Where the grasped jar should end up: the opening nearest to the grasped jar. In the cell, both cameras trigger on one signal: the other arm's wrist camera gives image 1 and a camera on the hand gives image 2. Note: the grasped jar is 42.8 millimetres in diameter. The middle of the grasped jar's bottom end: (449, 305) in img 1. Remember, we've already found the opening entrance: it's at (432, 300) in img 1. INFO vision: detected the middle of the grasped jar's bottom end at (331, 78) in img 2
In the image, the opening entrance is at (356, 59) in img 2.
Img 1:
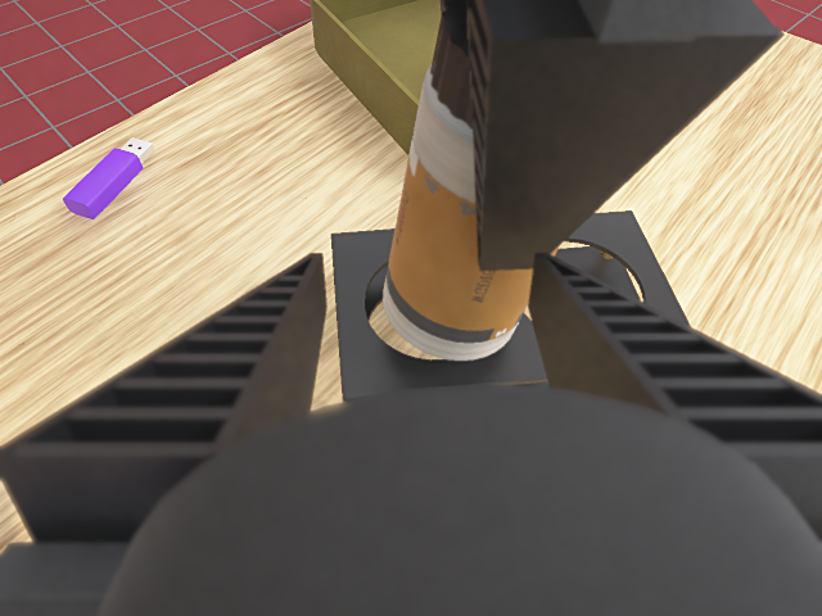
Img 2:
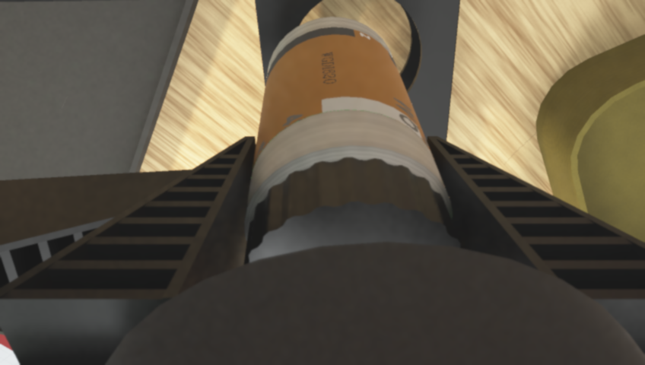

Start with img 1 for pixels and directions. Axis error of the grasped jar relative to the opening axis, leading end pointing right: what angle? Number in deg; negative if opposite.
-6

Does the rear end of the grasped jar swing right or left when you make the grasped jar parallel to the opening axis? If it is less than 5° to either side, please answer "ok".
Left
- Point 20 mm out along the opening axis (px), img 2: (360, 77)

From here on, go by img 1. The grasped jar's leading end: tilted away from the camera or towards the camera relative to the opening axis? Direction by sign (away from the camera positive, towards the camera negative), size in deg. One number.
-3

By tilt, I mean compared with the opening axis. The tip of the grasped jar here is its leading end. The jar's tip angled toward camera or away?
toward
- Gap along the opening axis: 9.3 mm
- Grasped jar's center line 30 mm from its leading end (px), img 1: (472, 240)
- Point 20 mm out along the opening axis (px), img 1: (436, 262)
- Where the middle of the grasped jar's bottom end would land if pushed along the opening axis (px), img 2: (330, 70)
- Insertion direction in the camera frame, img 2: [0.00, -0.50, 0.87]
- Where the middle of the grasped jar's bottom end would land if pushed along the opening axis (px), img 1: (446, 322)
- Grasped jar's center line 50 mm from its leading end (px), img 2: (340, 165)

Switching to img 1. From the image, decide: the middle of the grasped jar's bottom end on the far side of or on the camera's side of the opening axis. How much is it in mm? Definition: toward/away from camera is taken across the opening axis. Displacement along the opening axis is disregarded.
Camera's side, 7.9 mm

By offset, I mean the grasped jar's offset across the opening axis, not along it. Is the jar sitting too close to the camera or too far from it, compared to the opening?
Too close

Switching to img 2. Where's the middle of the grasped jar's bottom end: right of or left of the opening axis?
Left

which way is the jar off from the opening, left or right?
left
